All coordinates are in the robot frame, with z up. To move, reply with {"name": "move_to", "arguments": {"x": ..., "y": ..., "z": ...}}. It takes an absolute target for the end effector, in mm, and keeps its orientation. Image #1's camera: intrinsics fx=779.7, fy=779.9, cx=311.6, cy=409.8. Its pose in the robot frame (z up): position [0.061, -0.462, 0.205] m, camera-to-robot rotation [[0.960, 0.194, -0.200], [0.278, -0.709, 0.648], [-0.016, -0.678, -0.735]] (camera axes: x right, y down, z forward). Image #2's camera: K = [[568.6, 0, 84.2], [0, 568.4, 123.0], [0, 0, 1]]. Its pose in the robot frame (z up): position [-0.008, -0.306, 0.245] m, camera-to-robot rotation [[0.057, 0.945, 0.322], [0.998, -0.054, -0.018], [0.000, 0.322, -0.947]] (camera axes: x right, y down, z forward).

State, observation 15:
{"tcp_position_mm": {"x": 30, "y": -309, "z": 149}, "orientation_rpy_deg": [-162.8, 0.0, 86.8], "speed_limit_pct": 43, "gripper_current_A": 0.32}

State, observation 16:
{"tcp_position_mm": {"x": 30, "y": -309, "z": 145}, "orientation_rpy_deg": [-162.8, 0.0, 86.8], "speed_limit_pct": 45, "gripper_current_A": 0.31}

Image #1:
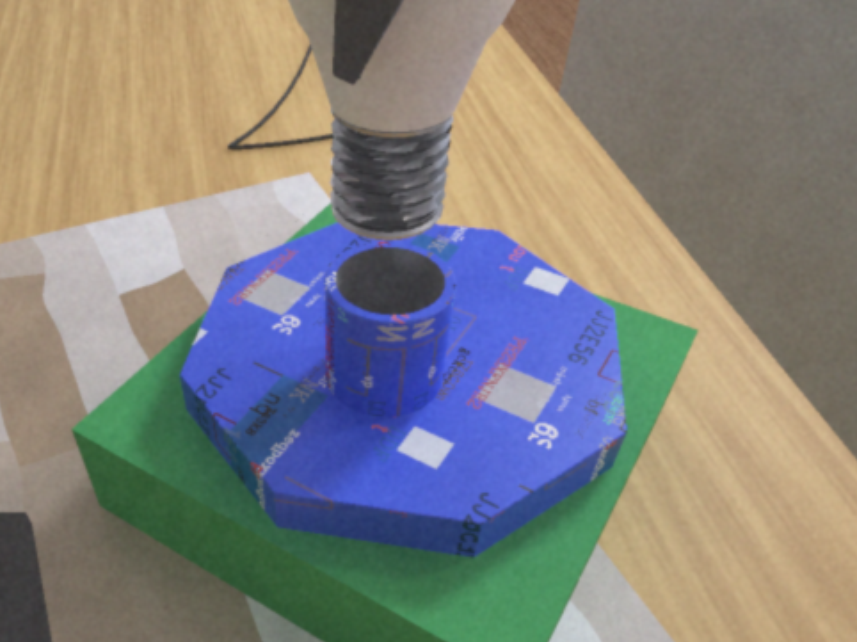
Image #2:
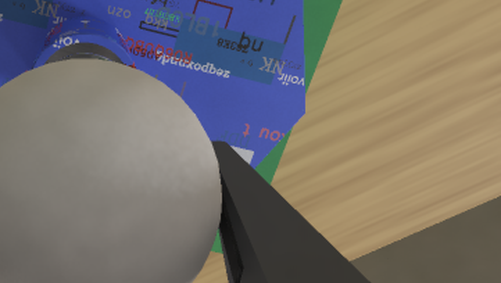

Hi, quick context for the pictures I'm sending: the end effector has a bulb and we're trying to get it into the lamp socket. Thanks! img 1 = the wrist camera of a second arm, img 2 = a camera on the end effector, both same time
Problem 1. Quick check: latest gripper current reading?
0.31 A
